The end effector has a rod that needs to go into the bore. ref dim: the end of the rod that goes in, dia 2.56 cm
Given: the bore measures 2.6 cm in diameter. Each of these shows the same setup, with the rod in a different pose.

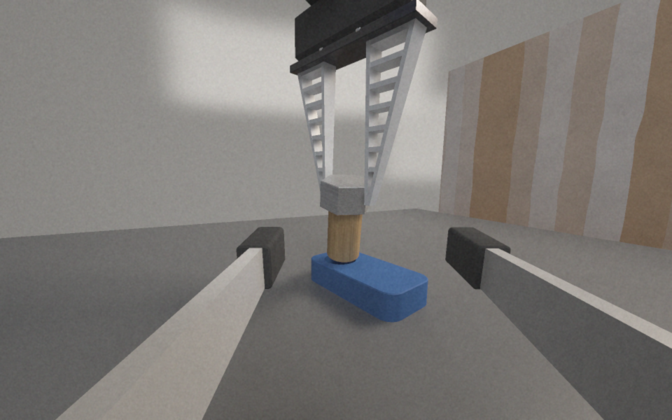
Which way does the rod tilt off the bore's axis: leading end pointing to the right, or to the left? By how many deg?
2° left
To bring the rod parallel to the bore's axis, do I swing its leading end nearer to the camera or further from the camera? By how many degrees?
14° nearer
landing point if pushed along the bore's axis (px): [342, 260]
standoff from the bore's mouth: 0.61 cm

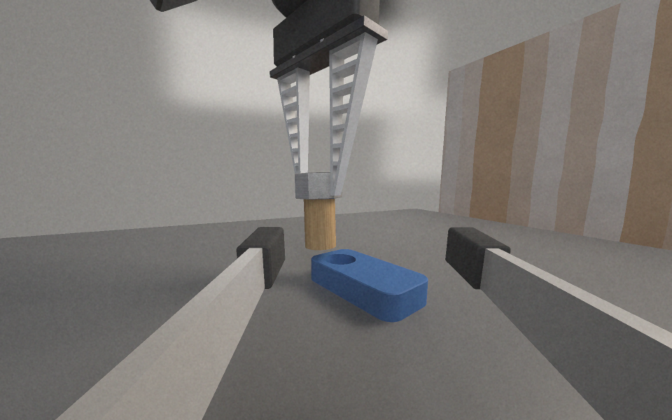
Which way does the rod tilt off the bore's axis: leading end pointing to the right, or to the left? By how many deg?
2° right
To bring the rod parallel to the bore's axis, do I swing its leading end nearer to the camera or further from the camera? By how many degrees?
2° further
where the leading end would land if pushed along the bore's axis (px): [320, 256]
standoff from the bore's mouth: 0.91 cm

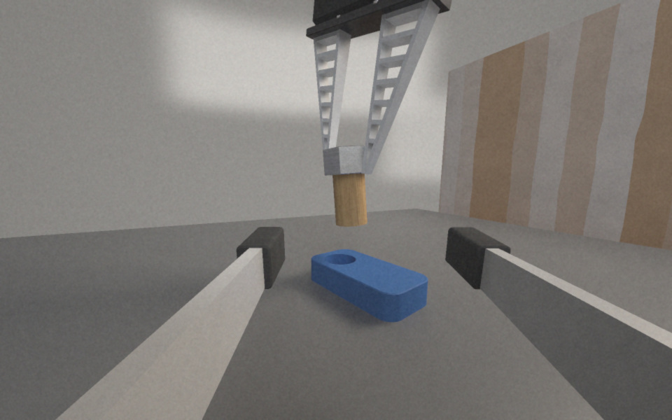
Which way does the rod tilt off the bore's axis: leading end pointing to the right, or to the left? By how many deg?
5° right
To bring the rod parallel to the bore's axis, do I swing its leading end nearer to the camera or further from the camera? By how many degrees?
0°
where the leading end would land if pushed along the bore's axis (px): [350, 257]
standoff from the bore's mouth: 2.89 cm

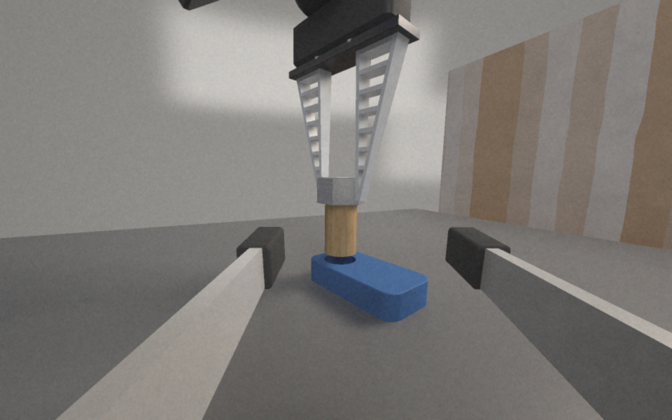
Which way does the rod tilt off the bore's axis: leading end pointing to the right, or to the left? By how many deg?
0°
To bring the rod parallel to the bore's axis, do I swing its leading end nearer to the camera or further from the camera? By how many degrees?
0°
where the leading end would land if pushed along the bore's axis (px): [340, 258]
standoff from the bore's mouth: 0.61 cm

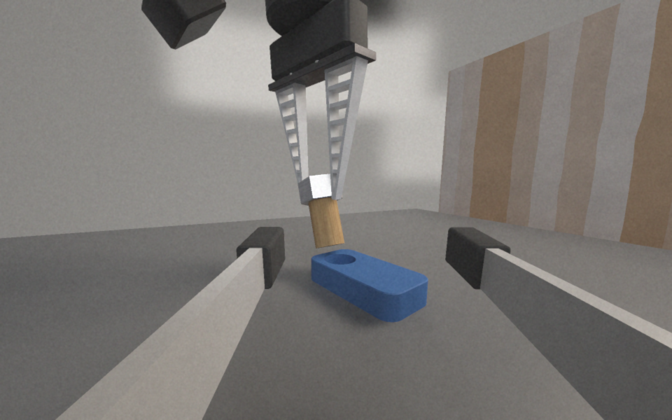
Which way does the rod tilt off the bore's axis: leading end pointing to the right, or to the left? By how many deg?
11° right
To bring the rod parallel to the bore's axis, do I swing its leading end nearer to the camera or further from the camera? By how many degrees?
17° further
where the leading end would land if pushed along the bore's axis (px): [330, 253]
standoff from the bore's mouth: 0.66 cm
